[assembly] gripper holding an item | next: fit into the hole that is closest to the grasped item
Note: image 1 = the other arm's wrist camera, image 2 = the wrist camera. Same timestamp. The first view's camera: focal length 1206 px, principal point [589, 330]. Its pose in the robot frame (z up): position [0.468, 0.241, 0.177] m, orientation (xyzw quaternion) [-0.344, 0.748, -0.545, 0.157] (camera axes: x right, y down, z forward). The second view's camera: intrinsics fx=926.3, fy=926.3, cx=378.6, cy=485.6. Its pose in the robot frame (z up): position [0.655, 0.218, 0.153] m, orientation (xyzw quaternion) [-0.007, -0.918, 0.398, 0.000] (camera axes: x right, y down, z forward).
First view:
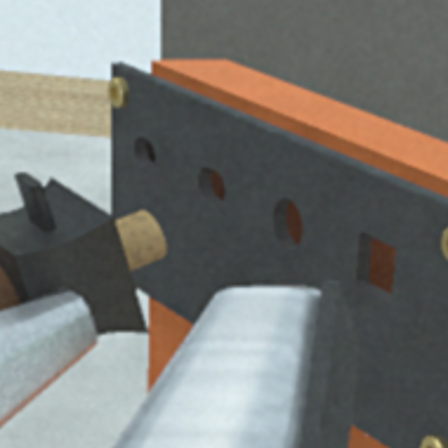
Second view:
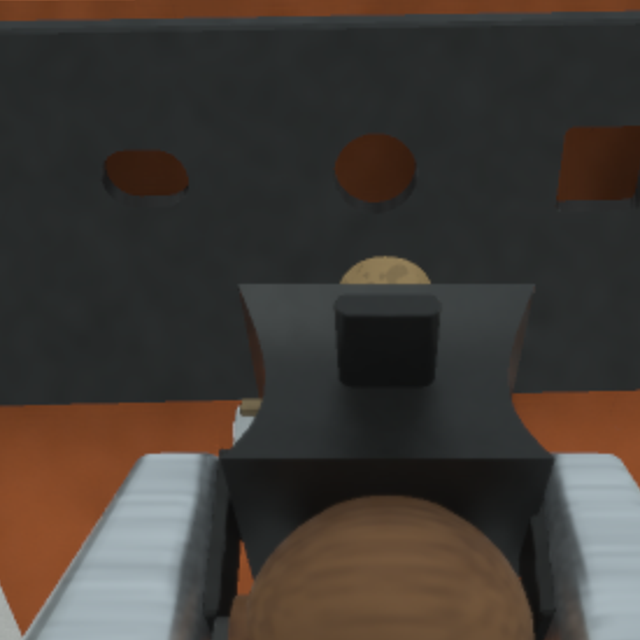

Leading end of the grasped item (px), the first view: [153, 233]
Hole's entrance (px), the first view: [287, 223]
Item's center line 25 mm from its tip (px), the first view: [10, 290]
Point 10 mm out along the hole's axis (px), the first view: [241, 229]
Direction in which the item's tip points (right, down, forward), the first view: [0.71, -0.41, 0.57]
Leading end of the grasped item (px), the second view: [385, 288]
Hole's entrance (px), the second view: [375, 174]
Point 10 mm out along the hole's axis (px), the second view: [378, 215]
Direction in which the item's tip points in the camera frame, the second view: [0.00, -0.86, 0.51]
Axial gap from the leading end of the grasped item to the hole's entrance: 27.2 mm
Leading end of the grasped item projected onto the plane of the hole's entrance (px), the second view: [376, 162]
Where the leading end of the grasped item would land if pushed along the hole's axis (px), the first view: [288, 216]
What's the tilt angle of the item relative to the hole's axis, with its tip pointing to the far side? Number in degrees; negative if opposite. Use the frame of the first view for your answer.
-8
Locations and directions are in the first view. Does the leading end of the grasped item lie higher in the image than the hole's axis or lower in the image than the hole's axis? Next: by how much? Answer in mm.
Higher, 1.3 mm
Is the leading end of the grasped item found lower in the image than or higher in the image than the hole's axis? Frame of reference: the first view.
Higher
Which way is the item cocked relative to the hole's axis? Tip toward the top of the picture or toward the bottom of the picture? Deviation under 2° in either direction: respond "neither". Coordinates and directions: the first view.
Up
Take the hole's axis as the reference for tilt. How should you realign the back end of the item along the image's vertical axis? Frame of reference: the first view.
Tilt it up
